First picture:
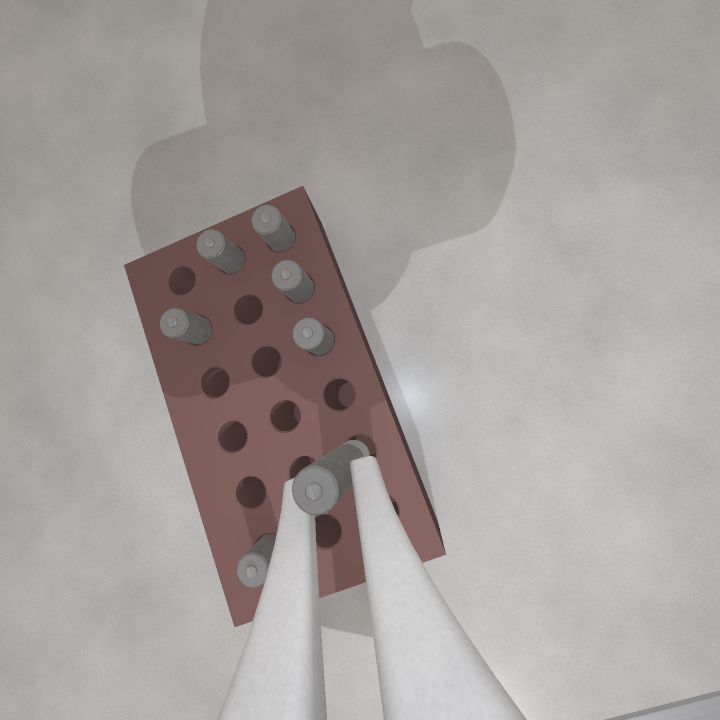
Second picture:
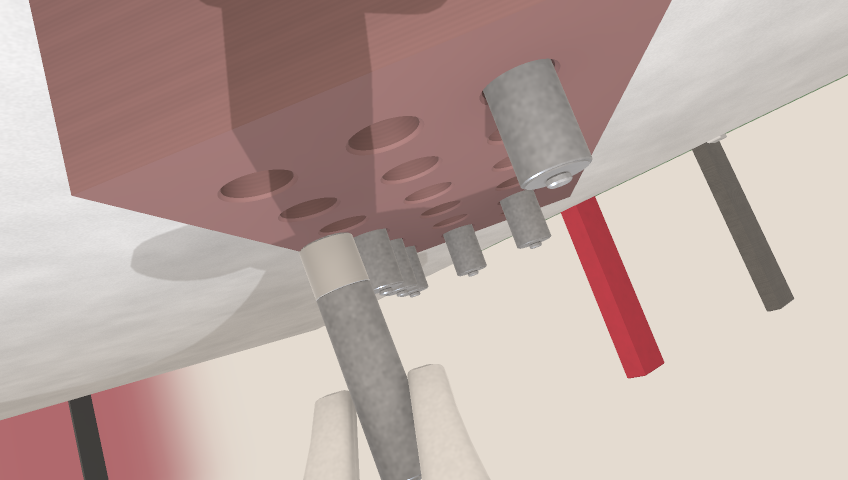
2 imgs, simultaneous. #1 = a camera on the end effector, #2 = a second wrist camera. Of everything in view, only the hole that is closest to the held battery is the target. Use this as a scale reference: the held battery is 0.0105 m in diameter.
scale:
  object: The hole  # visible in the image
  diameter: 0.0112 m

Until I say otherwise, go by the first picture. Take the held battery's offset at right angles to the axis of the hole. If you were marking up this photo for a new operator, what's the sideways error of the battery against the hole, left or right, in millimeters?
Left, 0.9 mm

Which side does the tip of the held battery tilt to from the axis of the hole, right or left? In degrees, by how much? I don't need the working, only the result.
right, 3°

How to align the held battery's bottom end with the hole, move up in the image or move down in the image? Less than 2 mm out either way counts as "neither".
neither
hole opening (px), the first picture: (359, 451)
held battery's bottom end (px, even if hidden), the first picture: (354, 455)
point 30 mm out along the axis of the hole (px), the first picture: (345, 467)
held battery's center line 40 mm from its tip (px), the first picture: (319, 486)
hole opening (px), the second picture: (309, 210)
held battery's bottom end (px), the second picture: (325, 242)
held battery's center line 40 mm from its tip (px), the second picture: (403, 450)
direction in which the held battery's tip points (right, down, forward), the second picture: [-0.38, -0.91, 0.19]
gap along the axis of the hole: 0.0071 m
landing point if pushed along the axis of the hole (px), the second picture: (314, 208)
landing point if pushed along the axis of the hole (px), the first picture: (357, 452)
